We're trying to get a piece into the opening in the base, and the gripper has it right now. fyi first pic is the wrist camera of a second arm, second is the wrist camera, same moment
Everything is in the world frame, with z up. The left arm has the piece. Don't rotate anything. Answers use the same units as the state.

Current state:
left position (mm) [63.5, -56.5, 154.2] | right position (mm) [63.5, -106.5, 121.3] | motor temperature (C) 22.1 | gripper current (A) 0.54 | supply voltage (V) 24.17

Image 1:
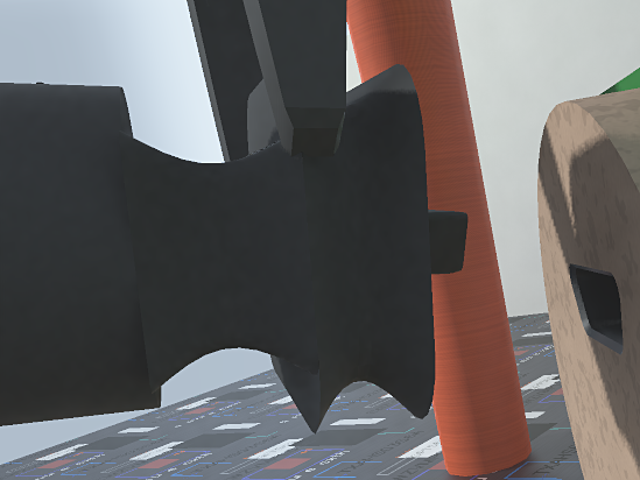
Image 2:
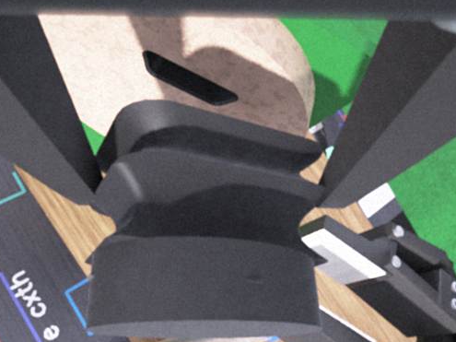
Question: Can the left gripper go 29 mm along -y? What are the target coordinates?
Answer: [63.5, -85.5, 154.2]
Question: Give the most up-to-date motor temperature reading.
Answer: 22.1 C
